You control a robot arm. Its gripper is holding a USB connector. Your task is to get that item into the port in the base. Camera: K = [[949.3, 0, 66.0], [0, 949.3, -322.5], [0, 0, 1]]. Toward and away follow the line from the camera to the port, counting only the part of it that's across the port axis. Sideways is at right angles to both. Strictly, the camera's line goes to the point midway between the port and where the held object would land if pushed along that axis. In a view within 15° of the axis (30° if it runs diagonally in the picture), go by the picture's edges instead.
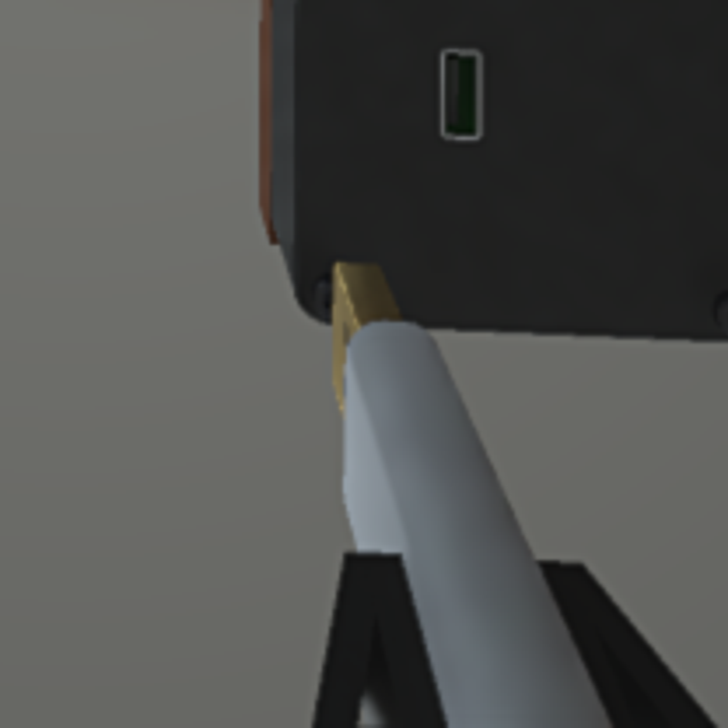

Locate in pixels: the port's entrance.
(461, 94)

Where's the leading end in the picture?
(355, 322)

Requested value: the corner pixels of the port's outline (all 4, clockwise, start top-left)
(445, 52), (477, 53), (477, 136), (444, 135)

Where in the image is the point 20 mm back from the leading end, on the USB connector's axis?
(419, 504)

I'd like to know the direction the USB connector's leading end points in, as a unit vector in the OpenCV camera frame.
[0.06, -0.02, 1.00]

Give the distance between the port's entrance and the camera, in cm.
16.6 cm

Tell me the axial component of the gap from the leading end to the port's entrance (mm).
51 mm

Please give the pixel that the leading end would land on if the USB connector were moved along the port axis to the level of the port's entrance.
(271, 99)

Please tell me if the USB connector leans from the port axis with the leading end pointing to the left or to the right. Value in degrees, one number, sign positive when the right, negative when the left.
1

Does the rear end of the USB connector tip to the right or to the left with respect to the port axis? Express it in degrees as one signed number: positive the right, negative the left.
-1

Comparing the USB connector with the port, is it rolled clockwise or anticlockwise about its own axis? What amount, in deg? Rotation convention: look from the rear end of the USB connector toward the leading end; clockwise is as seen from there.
0°

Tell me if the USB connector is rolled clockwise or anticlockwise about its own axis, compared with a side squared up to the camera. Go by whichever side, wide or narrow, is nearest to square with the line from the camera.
Clockwise

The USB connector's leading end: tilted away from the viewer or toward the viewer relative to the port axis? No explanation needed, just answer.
Toward
